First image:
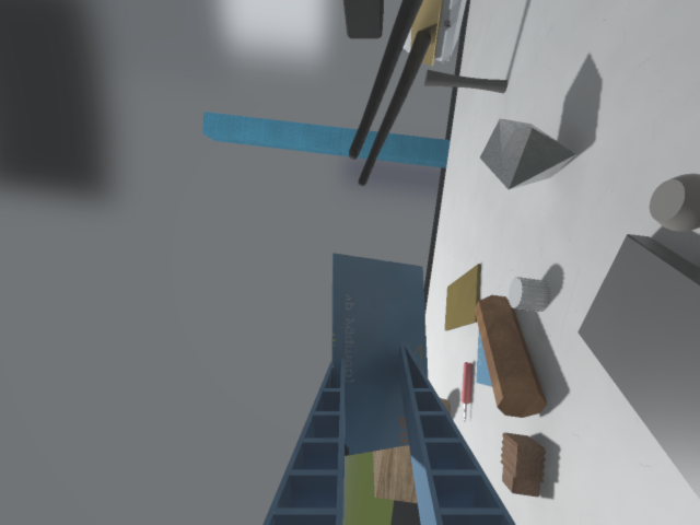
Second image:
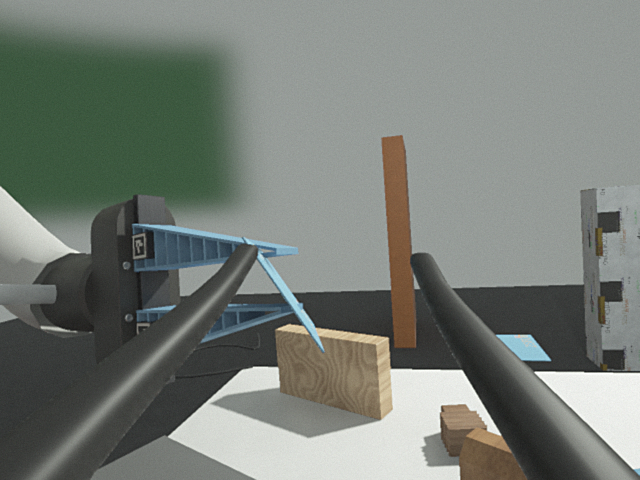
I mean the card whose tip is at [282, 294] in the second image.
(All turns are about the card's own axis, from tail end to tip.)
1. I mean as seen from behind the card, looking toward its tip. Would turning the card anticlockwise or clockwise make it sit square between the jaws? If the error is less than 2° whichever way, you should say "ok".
Anticlockwise

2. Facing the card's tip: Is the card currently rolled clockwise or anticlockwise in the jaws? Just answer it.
Anticlockwise

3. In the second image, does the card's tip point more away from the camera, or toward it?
Toward

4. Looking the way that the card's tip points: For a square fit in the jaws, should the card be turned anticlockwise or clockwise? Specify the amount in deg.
Anticlockwise, 31°
